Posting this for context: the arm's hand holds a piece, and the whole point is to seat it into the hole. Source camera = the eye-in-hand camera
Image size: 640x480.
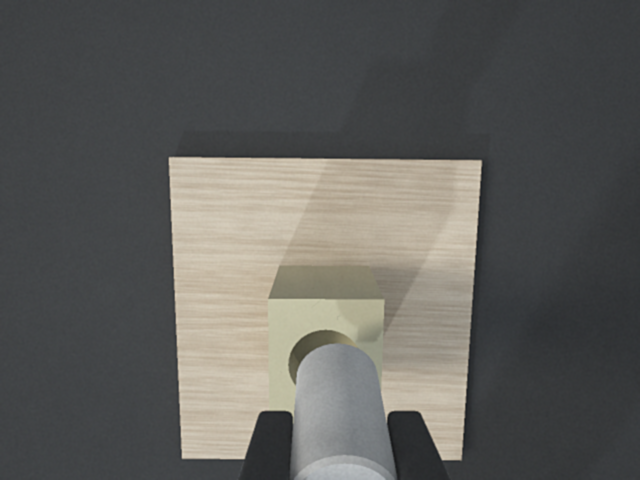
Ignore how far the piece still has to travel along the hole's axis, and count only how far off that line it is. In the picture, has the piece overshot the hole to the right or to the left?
It has overshot to the right.

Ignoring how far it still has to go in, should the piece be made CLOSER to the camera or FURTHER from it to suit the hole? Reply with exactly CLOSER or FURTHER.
FURTHER

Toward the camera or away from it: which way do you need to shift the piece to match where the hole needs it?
Away

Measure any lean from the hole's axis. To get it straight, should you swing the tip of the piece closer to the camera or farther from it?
farther

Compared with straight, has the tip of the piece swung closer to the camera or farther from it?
closer

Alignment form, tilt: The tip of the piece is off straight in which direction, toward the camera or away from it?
The tip is off straight by 9° toward the camera.
